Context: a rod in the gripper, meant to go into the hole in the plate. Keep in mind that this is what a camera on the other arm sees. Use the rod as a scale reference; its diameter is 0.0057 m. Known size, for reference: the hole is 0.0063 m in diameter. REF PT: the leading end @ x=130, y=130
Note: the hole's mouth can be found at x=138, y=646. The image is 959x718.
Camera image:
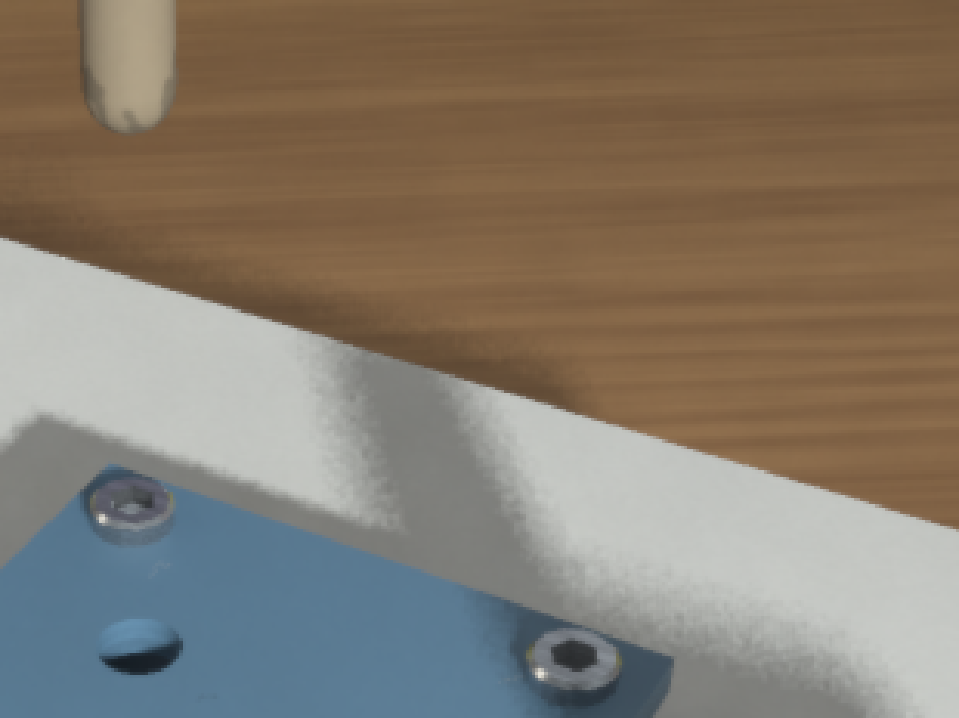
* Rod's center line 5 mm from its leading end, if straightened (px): x=128, y=53
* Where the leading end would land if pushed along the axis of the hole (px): x=141, y=646
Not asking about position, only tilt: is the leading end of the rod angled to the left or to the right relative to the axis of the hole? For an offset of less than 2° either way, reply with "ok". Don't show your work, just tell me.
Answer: ok
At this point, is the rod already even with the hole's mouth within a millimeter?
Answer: No
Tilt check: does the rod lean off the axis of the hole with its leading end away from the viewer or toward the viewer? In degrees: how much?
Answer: Toward, 8°
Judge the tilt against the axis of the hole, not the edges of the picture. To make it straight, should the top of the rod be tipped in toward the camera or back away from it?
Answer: It should be tipped 8 degrees in toward the camera.
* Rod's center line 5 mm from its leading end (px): x=128, y=49
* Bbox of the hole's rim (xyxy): [95, 618, 181, 674]
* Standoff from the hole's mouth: 41 mm
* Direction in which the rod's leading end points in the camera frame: [0.04, 0.82, 0.57]
